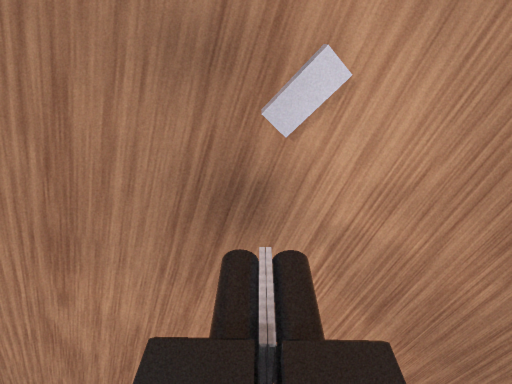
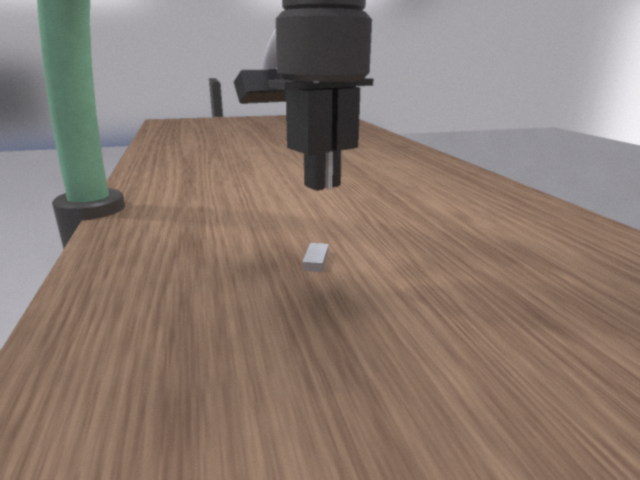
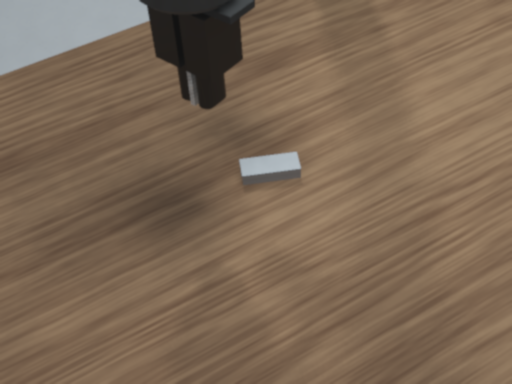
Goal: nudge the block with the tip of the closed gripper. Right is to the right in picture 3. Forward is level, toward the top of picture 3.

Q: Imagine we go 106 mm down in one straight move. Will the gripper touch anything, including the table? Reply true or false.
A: true
